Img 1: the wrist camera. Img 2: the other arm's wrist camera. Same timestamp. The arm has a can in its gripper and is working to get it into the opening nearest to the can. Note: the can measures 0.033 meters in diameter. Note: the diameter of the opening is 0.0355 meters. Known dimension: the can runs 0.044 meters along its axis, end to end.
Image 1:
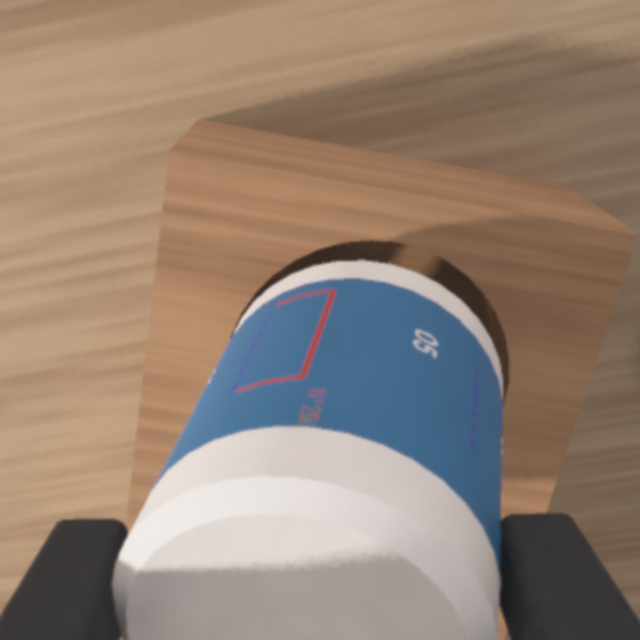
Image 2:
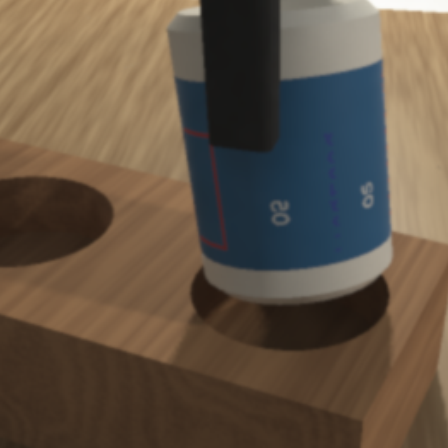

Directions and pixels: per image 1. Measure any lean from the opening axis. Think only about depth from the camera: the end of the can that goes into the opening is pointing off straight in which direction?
Toward the camera
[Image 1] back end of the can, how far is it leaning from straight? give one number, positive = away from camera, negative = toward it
+7°
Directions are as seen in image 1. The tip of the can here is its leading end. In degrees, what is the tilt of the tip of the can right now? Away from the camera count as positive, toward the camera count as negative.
-7°
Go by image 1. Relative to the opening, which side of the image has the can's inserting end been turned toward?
Right
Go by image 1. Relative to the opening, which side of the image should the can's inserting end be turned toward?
Left
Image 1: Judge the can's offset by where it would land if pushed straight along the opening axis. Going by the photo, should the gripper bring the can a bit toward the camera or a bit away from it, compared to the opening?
A bit away from the camera, 1.5 mm.
